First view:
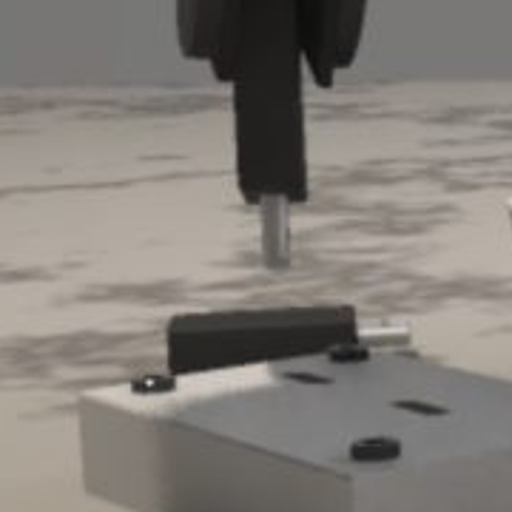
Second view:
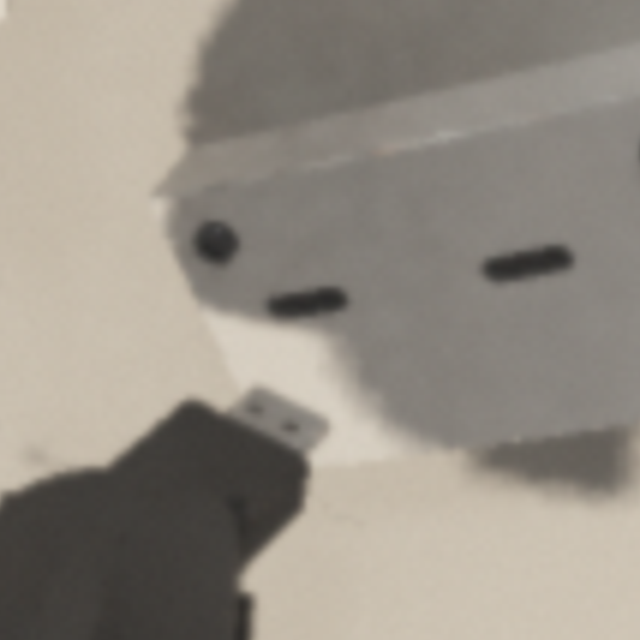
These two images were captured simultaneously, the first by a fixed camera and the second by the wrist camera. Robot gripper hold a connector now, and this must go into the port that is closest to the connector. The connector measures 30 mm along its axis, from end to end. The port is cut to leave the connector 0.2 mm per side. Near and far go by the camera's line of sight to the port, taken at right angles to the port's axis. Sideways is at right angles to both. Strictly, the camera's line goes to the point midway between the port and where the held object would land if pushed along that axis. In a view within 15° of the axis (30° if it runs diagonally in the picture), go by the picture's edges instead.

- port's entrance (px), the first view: (306, 378)
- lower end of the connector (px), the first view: (277, 265)
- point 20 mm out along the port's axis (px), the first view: (296, 185)
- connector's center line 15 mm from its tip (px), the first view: (270, 119)
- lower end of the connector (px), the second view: (291, 408)
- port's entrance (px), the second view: (307, 303)
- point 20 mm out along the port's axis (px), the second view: (231, 434)
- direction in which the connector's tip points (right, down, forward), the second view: [0.50, -0.30, 0.82]
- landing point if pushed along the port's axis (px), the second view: (334, 330)
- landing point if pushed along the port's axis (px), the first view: (283, 384)
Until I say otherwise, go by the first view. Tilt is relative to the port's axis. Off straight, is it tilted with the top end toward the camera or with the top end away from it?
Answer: Top away
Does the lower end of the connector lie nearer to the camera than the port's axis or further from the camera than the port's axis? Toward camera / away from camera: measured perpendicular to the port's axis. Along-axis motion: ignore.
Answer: nearer
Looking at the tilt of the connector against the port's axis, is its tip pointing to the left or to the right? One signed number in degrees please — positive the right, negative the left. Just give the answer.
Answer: 0
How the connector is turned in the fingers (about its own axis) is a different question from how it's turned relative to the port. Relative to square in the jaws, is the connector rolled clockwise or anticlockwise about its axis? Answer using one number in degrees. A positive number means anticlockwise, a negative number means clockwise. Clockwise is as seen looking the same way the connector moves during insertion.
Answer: -12
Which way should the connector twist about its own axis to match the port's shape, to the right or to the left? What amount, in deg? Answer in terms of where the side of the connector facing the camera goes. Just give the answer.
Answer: right, 30°
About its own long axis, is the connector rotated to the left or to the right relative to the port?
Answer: left
